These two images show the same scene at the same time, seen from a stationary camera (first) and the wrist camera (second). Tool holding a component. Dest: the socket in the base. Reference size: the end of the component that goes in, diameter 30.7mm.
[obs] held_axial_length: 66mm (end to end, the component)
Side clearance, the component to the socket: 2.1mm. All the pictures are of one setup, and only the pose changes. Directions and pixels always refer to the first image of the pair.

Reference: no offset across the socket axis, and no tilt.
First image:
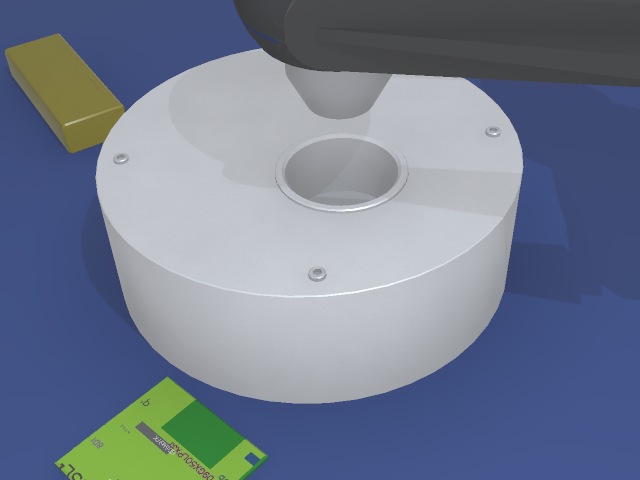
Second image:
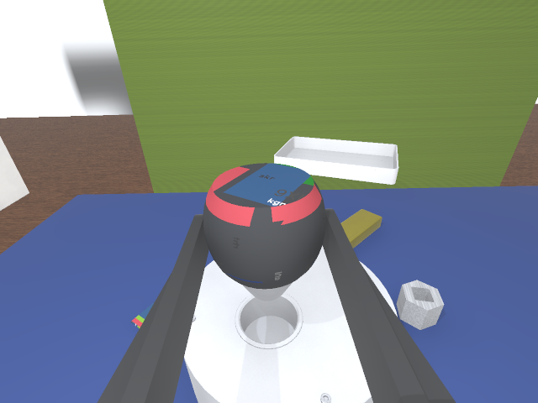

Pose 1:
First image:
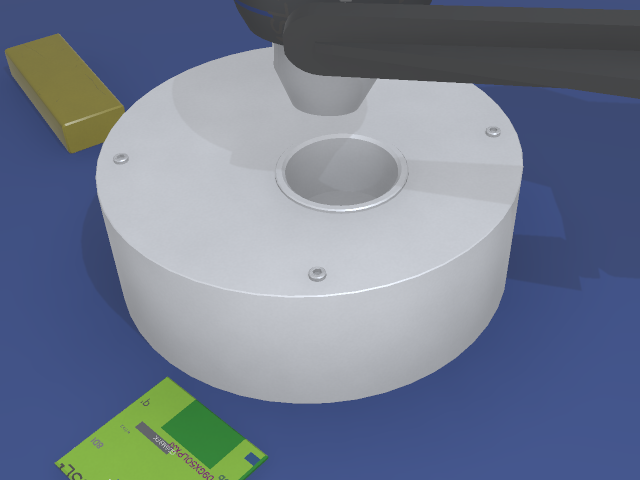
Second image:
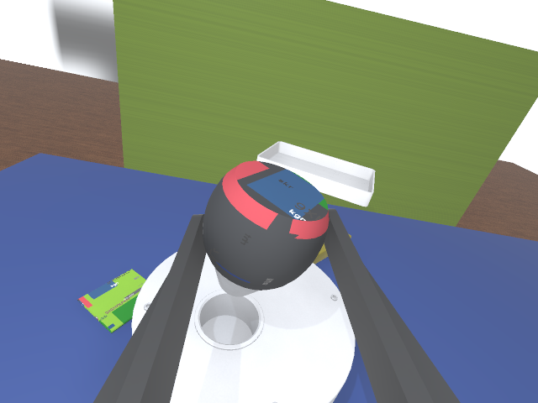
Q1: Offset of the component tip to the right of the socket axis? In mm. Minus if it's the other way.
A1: -4.2

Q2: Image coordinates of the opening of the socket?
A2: (341, 167)

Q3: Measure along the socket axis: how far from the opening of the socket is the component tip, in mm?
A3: 23.3 mm
